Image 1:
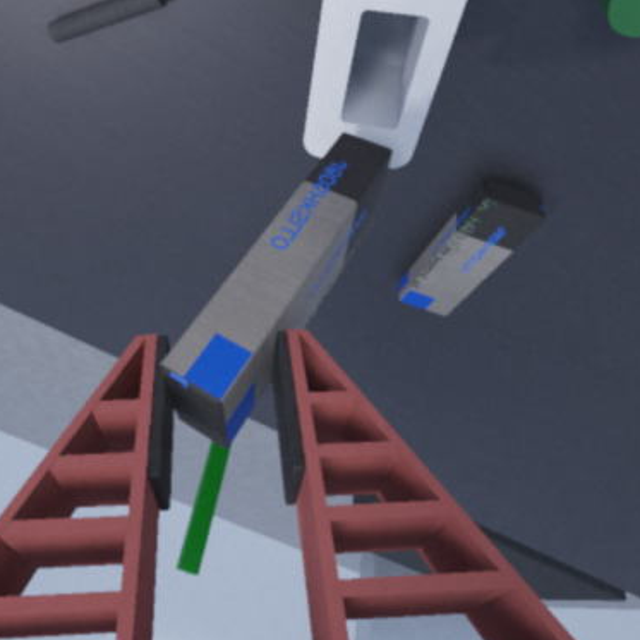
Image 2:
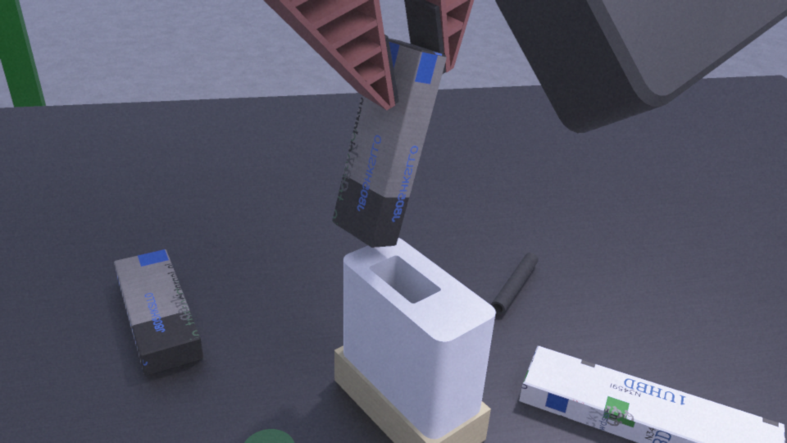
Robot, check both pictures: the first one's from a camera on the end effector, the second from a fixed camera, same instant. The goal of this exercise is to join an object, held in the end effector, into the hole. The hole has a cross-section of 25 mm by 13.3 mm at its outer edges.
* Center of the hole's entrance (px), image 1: [380, 74]
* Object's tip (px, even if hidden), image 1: [359, 178]
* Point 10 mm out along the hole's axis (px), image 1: [377, 99]
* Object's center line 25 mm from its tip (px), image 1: [310, 247]
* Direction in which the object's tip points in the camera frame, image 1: [0.54, -0.70, 0.47]
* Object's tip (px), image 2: [363, 234]
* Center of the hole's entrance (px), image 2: [404, 278]
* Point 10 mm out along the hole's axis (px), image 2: [405, 255]
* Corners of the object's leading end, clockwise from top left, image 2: [333, 222], [355, 221], [394, 246], [371, 247]
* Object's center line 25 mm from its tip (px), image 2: [379, 169]
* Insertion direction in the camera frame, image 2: [-0.04, 0.84, 0.55]
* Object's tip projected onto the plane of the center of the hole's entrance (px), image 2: [363, 247]
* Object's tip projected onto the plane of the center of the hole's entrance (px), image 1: [361, 163]
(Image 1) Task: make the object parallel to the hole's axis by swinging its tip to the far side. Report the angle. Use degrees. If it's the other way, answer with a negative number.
2
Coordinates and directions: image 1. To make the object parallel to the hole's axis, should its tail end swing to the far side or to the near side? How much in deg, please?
2 degrees to the near side
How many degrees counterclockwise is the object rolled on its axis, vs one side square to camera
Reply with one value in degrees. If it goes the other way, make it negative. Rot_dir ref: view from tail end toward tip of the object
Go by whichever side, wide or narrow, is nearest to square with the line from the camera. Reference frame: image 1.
17
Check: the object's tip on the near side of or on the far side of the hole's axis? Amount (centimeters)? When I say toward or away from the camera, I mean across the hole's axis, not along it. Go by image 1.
2.31 cm to the far side
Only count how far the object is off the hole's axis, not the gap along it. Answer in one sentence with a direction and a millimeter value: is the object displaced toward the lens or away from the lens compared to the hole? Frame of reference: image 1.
It is displaced 23.1 mm away from the lens.
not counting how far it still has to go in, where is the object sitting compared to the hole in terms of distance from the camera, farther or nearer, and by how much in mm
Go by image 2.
farther, 17.6 mm
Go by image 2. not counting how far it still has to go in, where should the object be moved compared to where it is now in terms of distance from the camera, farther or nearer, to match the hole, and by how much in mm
nearer, 17.6 mm
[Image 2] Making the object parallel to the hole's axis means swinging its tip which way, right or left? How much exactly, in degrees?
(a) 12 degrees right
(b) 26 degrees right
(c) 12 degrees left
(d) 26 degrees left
a
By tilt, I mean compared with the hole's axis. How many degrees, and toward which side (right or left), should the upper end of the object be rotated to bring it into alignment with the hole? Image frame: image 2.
12° to the left
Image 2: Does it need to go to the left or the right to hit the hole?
right
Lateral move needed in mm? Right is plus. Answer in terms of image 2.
15.2 mm
